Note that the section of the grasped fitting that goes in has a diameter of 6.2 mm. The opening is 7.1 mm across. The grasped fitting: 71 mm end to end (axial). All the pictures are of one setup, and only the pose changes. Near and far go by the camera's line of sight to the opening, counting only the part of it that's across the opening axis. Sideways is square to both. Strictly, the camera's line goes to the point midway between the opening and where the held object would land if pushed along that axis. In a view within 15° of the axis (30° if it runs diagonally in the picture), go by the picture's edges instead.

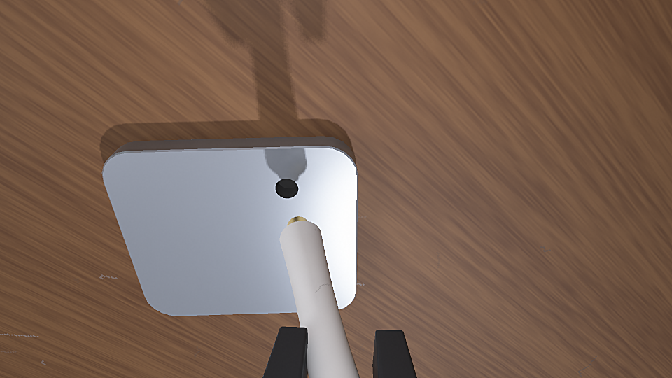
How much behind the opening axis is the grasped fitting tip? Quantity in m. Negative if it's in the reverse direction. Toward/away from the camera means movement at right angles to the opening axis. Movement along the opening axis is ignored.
0.0042
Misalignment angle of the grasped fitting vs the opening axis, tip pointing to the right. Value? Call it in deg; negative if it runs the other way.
-11
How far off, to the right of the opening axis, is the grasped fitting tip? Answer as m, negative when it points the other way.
0.0046
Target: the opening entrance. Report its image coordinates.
[286, 188]
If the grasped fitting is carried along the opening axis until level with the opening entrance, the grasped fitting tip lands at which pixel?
[300, 201]
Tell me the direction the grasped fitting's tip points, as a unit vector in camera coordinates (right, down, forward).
[-0.22, -0.51, 0.83]

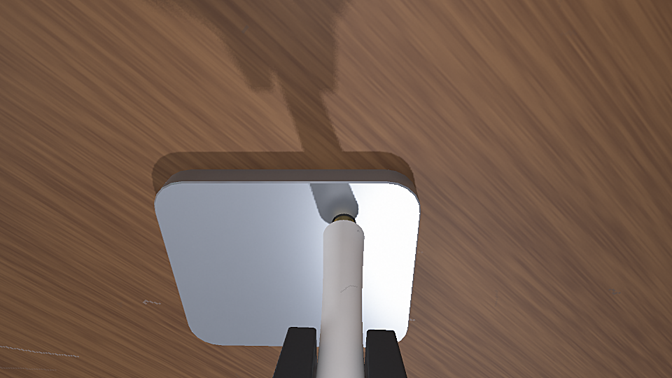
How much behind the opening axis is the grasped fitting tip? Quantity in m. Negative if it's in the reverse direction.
0.0000
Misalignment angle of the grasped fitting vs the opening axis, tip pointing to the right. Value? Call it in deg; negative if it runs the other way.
0
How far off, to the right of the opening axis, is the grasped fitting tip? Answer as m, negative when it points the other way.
0.0000
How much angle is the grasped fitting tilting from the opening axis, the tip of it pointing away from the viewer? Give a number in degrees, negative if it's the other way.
0
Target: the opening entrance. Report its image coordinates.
[344, 223]
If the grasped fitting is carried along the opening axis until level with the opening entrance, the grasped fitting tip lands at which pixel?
[344, 223]
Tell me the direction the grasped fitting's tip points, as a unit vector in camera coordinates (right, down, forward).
[0.03, -0.51, 0.86]

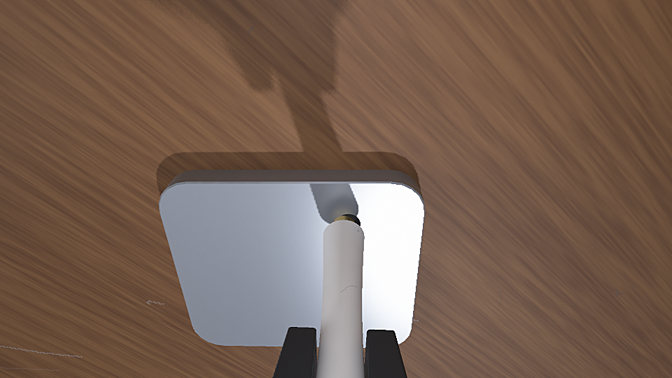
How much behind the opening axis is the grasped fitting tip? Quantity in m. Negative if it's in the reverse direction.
-0.0001
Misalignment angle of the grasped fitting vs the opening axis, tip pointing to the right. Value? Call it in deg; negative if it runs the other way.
0
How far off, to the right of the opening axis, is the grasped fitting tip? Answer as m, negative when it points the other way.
-0.0013
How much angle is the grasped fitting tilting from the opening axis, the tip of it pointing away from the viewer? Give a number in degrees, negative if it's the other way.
0
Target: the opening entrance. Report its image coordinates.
[348, 224]
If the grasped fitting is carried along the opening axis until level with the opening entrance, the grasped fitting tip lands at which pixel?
[344, 223]
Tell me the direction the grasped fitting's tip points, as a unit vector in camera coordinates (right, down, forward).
[0.03, -0.51, 0.86]

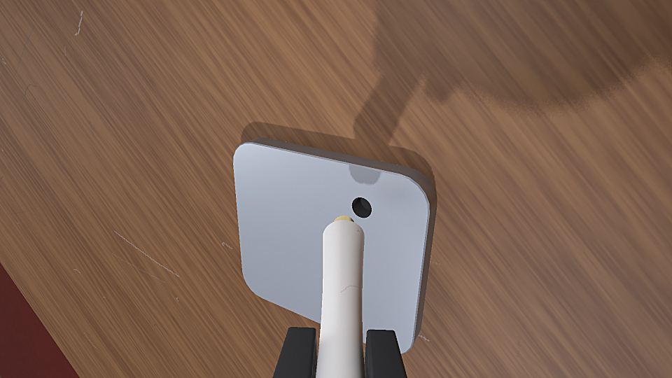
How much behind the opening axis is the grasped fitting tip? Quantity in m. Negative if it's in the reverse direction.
-0.0013
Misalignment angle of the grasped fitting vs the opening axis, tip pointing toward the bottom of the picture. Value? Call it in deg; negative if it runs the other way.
-26
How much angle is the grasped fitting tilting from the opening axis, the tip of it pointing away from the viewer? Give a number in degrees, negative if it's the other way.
15
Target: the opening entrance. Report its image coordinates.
[361, 207]
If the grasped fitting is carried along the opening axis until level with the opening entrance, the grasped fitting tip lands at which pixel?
[365, 206]
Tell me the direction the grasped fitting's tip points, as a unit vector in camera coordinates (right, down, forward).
[0.03, -0.51, 0.86]

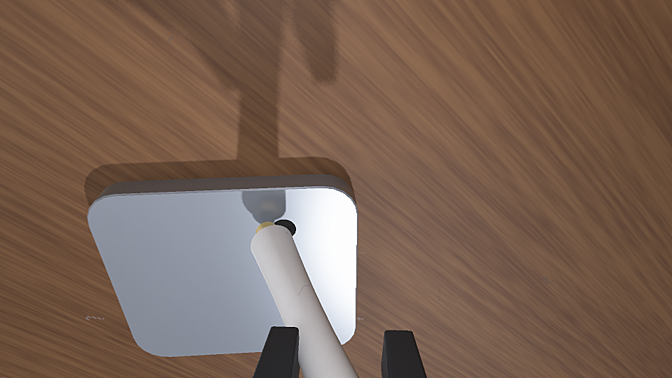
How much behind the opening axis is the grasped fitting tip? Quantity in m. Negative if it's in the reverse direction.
-0.0012
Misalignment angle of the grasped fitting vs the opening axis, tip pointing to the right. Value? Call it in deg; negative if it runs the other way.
-19
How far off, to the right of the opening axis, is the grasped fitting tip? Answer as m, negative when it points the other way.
-0.0050
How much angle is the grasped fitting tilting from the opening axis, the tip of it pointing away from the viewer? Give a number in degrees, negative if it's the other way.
4
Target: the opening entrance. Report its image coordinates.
[284, 229]
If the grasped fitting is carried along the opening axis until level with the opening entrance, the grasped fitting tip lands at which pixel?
[267, 223]
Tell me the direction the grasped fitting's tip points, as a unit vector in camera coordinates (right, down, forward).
[-0.38, -0.47, 0.80]

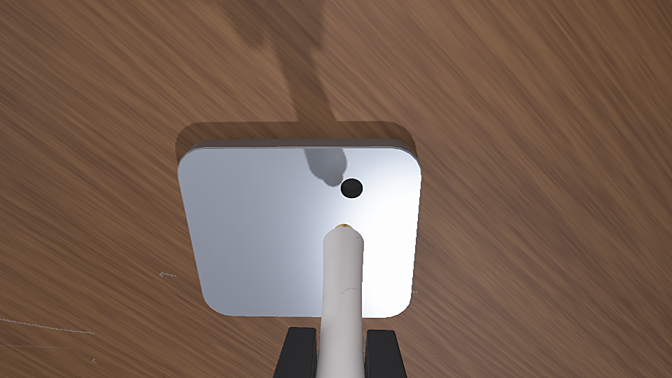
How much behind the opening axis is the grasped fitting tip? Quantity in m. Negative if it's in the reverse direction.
0.0074
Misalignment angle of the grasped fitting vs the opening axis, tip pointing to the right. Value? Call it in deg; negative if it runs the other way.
0
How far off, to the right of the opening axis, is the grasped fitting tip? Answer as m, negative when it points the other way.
-0.0023
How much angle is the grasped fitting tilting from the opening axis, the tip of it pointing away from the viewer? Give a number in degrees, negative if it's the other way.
0
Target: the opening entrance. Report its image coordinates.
[351, 188]
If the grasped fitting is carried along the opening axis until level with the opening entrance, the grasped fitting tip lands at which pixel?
[344, 208]
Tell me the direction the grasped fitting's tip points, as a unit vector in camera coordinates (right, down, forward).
[0.03, -0.45, 0.89]

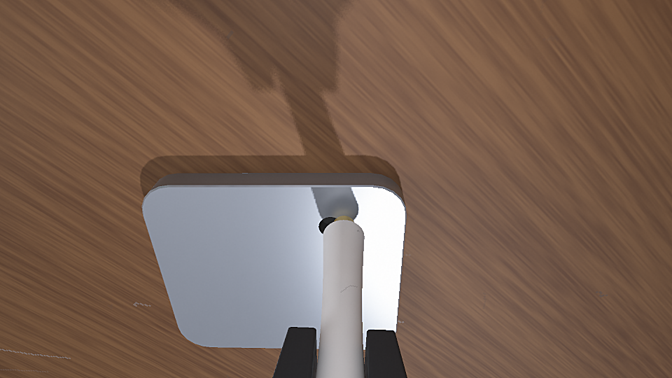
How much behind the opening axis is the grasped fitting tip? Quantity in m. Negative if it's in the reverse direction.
-0.0014
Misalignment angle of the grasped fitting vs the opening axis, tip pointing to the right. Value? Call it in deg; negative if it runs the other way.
0
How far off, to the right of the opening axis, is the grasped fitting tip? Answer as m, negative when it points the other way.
0.0038
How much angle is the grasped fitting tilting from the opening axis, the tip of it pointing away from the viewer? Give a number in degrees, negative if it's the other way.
0
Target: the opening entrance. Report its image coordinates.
[330, 227]
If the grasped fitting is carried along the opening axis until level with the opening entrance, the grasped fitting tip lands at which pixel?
[344, 223]
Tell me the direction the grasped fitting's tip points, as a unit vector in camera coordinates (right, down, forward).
[0.03, -0.51, 0.86]

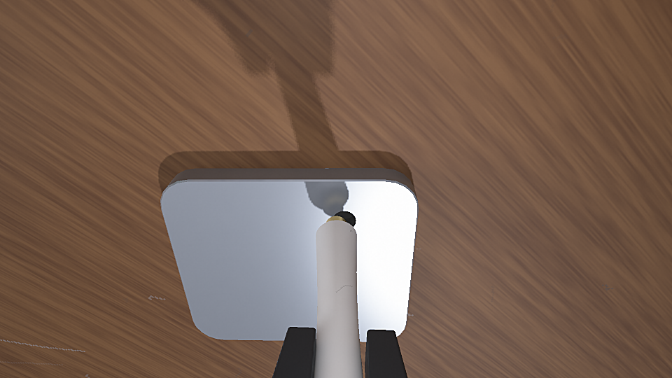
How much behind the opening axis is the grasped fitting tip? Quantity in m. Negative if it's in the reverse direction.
-0.0013
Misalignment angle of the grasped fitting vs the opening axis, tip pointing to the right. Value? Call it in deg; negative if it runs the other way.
-2
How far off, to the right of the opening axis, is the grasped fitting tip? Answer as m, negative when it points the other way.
-0.0024
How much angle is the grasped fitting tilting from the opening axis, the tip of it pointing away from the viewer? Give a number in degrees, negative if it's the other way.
0
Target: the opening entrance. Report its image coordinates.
[344, 220]
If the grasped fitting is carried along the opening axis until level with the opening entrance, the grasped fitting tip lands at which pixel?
[336, 216]
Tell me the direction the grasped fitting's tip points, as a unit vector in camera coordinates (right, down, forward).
[-0.01, -0.51, 0.86]
